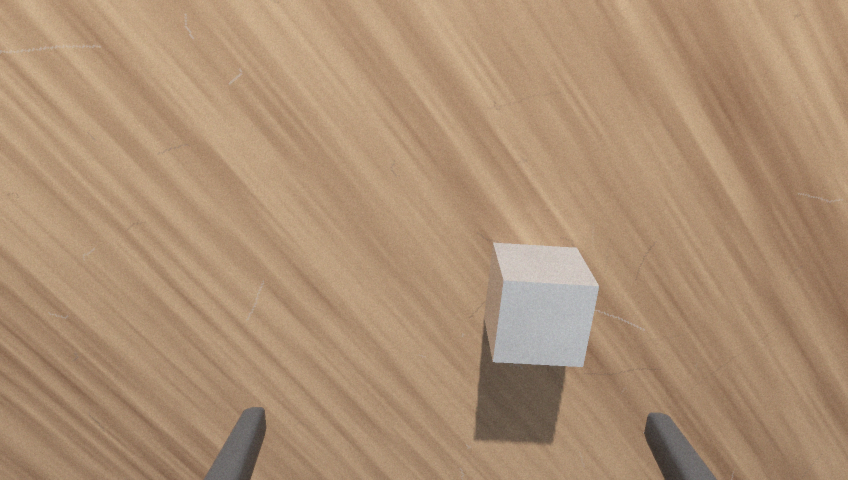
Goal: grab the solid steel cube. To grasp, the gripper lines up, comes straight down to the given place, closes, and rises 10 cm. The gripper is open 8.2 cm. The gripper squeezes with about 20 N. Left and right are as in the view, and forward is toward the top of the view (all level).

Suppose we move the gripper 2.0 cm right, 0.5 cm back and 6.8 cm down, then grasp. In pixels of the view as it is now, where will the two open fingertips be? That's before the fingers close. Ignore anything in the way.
(377, 293) and (634, 298)

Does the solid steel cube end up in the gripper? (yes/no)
yes

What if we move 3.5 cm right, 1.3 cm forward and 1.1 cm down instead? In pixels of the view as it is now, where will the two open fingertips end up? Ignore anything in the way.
(430, 338) and (792, 344)

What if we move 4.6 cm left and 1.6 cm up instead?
(8, 473) and (437, 478)
